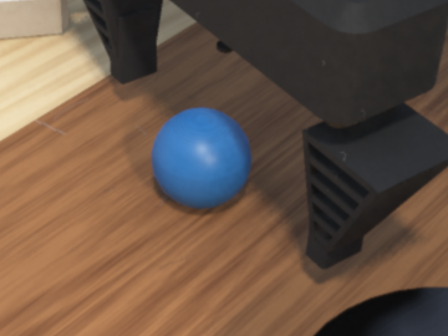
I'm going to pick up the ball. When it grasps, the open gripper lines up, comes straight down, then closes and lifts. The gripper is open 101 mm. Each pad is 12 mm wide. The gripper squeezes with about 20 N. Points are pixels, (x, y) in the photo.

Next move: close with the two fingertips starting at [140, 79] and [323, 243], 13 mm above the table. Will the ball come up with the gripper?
Yes.
